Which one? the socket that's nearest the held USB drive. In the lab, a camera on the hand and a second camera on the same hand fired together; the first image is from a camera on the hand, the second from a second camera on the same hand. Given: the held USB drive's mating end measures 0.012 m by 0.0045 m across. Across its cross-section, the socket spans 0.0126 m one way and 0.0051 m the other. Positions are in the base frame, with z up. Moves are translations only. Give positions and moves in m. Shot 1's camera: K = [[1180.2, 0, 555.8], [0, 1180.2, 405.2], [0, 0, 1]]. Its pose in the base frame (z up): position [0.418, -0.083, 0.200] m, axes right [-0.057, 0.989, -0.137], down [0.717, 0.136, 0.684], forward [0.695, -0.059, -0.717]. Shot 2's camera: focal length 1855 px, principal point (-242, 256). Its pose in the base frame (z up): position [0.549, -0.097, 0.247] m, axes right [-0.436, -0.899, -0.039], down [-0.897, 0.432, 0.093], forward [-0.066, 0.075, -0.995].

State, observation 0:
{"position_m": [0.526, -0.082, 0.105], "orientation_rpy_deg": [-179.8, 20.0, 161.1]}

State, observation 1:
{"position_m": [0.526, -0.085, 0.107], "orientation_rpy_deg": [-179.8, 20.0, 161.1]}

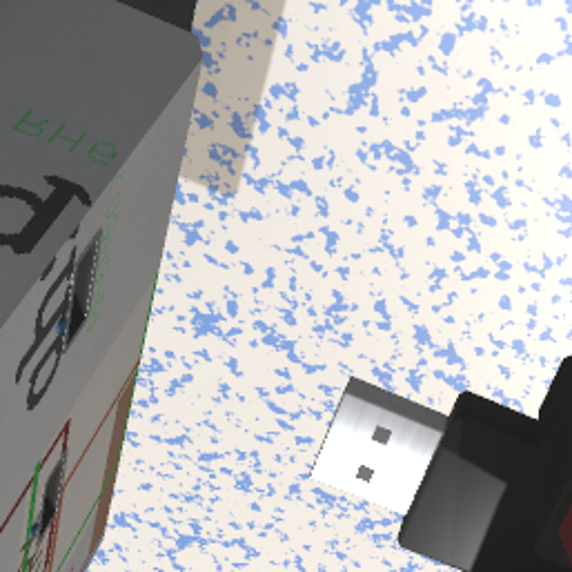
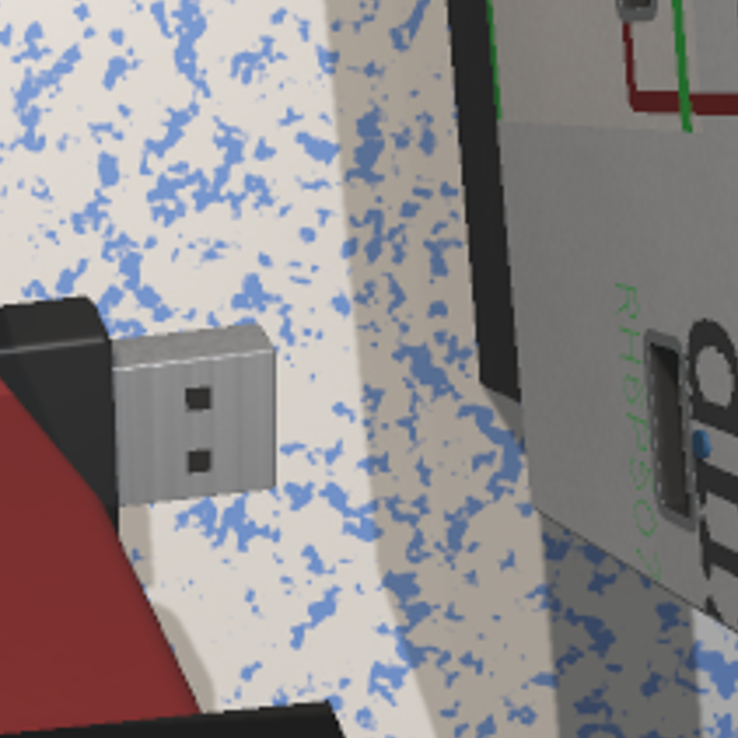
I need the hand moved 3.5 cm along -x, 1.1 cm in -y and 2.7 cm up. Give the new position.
[0.491, -0.096, 0.134]

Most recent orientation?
[-179.8, 20.0, 161.1]

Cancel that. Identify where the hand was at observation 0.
[0.526, -0.082, 0.105]

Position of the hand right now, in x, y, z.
[0.526, -0.085, 0.107]
